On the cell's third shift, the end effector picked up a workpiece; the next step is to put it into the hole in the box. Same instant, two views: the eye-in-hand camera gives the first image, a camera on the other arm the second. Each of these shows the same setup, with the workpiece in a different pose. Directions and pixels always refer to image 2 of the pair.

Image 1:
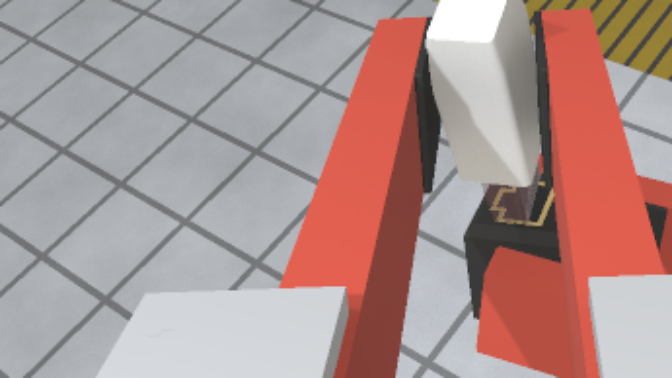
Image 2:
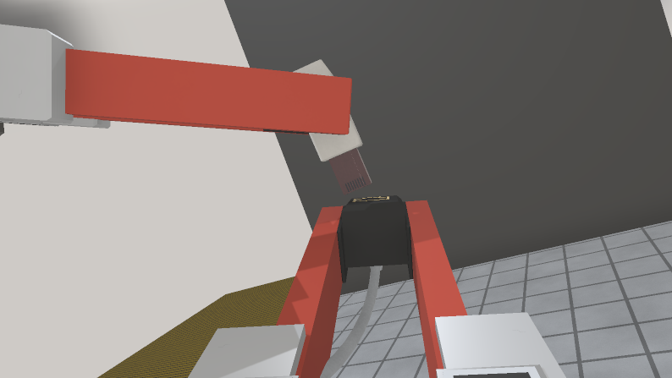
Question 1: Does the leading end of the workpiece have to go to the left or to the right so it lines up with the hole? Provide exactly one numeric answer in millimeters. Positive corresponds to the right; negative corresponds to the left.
4.8

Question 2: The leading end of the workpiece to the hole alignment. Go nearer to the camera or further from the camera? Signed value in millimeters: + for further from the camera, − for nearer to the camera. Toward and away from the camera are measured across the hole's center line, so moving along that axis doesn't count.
-0.6

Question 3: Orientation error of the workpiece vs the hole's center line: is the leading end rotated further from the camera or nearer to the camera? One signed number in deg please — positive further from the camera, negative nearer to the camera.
0

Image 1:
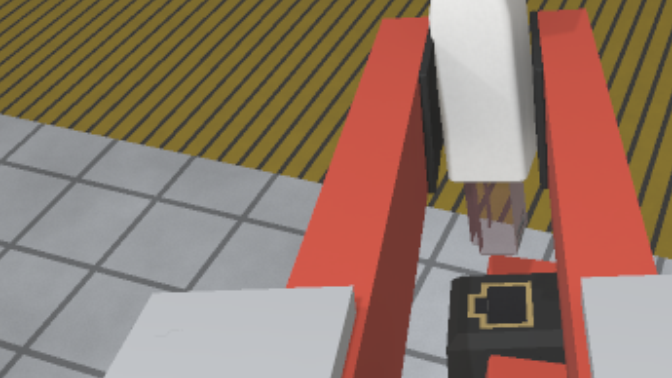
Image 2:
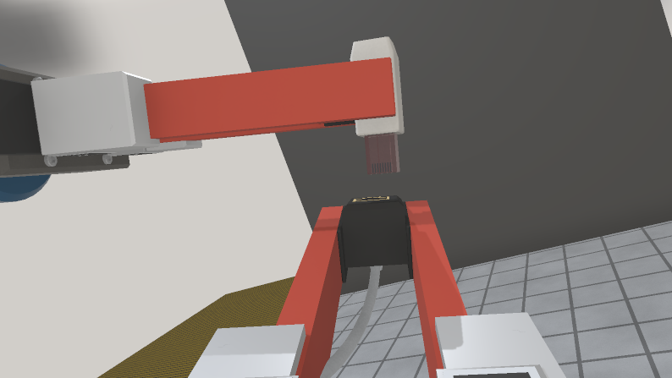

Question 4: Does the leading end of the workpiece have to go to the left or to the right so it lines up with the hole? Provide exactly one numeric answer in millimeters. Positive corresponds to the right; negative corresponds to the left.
-5.6

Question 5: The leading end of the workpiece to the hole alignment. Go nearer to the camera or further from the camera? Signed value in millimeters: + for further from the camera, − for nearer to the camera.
0.3

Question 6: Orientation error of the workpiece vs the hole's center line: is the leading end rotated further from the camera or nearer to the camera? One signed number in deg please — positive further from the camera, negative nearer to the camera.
-3

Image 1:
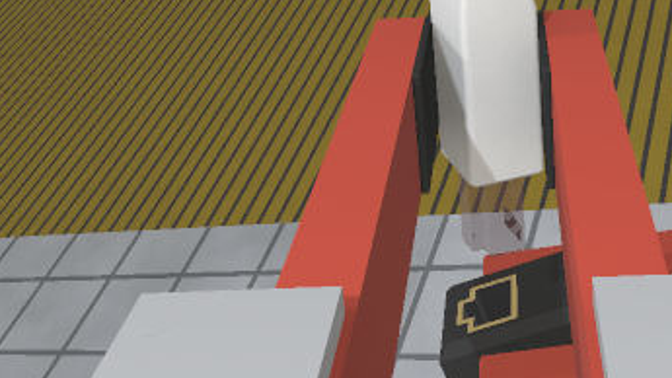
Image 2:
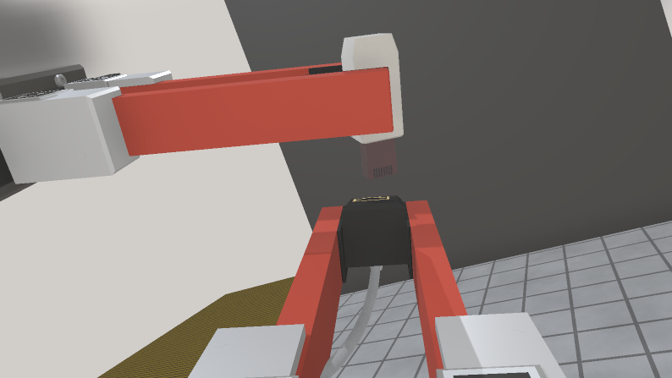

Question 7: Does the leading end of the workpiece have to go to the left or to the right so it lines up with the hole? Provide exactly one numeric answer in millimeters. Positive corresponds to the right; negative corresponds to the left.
-4.1

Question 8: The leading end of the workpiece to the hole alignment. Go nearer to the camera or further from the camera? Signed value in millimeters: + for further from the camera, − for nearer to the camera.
4.2

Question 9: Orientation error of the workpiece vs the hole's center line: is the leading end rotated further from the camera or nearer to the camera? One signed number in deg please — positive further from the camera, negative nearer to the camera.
17

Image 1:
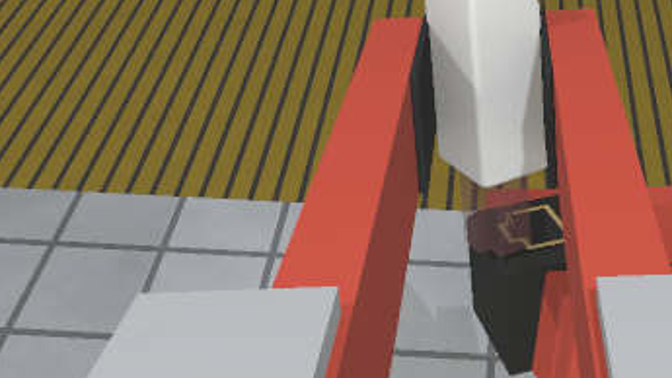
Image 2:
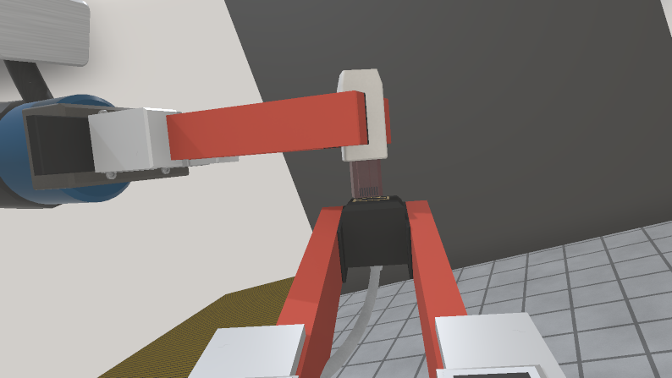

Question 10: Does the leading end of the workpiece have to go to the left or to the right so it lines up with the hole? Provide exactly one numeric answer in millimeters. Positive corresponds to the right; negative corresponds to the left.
1.5

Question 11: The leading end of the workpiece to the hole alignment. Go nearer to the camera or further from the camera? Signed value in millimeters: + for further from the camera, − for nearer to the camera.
-8.3

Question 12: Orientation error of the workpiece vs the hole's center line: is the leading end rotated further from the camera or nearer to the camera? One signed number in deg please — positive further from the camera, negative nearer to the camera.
0

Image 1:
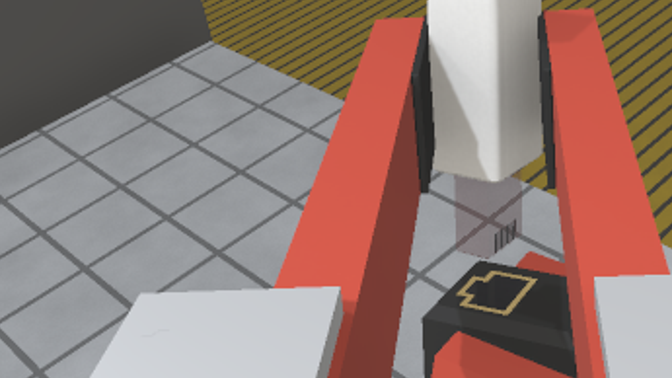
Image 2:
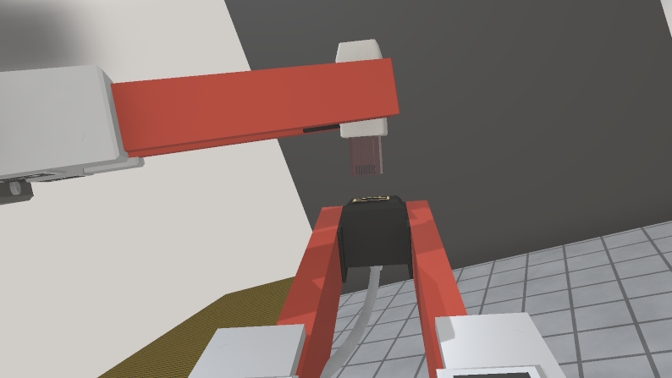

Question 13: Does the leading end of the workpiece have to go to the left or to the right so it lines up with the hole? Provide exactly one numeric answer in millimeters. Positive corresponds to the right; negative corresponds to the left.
0.9

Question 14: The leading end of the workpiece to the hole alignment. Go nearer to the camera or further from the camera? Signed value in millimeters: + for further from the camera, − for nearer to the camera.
-1.3

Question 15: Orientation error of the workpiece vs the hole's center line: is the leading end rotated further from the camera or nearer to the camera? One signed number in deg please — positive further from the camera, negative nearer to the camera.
0

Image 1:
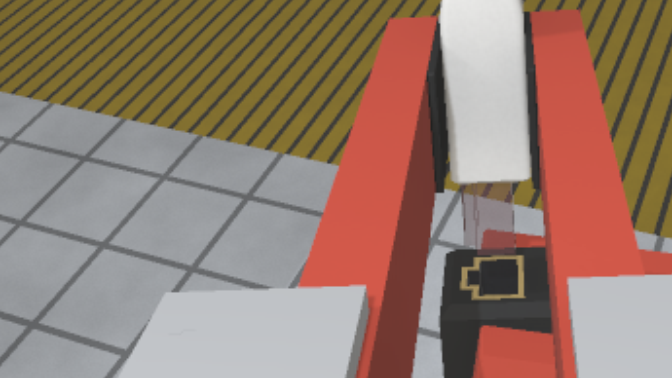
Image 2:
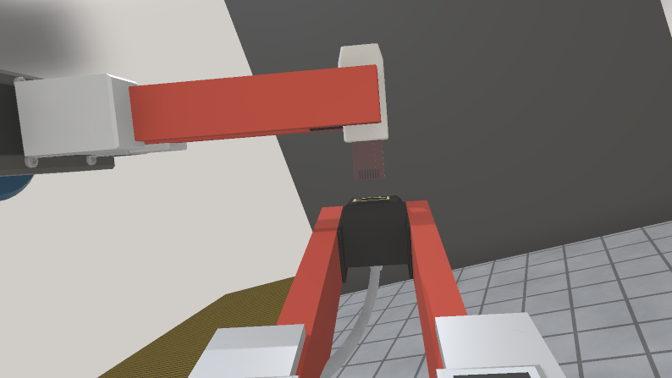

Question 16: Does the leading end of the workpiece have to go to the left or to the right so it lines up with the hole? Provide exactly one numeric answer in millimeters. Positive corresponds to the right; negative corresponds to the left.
0.0

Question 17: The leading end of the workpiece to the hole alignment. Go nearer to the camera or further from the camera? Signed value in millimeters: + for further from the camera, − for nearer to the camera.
0.0

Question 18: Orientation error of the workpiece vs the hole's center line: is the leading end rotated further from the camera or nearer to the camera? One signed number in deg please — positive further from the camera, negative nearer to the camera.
0
